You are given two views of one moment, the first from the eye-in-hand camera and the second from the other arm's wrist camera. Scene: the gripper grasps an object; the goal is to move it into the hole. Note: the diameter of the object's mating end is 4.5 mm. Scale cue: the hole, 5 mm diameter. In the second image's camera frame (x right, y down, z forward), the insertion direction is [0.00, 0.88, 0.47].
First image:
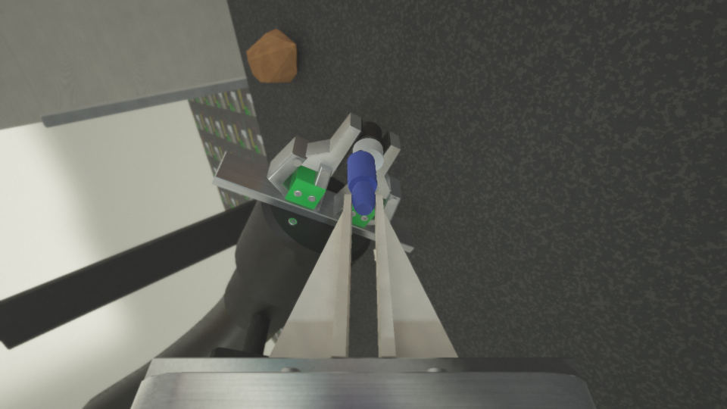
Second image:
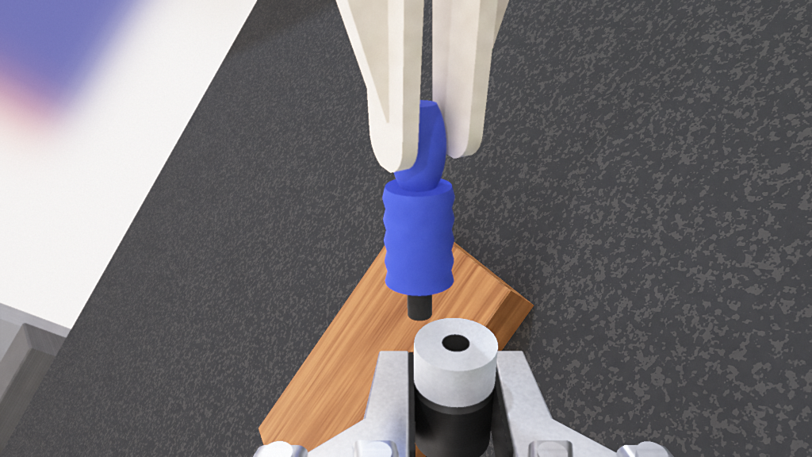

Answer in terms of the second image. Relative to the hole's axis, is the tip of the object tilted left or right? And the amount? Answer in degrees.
1° right
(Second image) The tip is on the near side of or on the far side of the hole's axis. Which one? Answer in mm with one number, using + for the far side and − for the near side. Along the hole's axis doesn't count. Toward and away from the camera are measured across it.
3.7
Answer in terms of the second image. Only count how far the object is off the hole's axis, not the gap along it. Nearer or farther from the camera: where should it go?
nearer
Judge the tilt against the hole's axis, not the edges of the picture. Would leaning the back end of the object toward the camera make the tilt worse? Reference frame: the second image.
No
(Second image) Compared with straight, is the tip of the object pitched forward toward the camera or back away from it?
The tip is pitched forward toward the camera.
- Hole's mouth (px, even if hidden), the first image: [368, 161]
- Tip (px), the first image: [360, 154]
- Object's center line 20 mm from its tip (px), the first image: [362, 180]
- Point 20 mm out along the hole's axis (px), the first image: [368, 190]
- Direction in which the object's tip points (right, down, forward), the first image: [-0.04, -0.65, 0.76]
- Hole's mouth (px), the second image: [455, 342]
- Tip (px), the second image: [419, 315]
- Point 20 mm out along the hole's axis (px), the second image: [460, 244]
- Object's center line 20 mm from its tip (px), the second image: [418, 210]
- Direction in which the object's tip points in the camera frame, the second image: [0.02, 0.93, 0.37]
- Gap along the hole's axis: 3.1 mm
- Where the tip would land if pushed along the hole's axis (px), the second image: [419, 328]
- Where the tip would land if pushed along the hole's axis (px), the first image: [360, 149]
